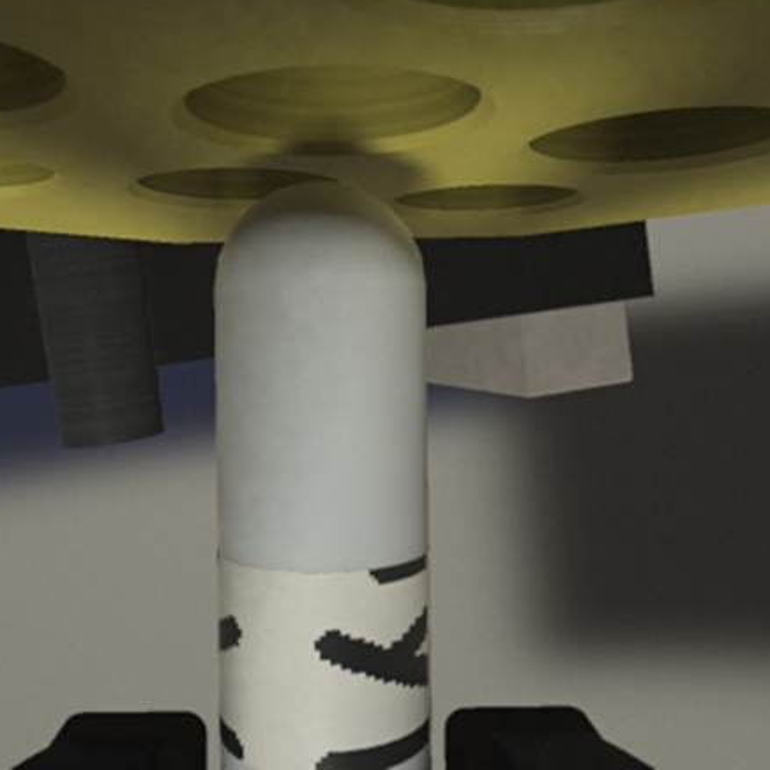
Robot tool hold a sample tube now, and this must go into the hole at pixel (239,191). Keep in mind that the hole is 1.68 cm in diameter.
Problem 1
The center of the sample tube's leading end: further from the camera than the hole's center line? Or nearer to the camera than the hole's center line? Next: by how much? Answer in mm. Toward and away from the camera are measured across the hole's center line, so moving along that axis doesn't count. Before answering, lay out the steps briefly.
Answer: Leading end at [318, 184], hole at [239, 191]
Gap along the axis ≈ 2.0 mm
Pushed straight in, it lands at [318, 154]
Its miss has a component of 36.3 px nearer to the camera
Scale that way ≈ 2.75 px/mm
Offset = 36.3 / 2.75 = 13.2 mm
=> Nearer, 13.2 mm
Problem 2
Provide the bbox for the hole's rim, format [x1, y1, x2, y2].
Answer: [136, 170, 340, 208]
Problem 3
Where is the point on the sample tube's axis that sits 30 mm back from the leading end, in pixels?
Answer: [324, 629]
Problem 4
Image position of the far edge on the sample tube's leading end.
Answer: [317, 188]
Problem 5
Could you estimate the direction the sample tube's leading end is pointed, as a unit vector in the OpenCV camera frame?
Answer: [-0.01, -1.00, 0.00]
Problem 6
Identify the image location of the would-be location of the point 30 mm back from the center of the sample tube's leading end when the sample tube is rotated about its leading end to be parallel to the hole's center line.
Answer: [324, 629]
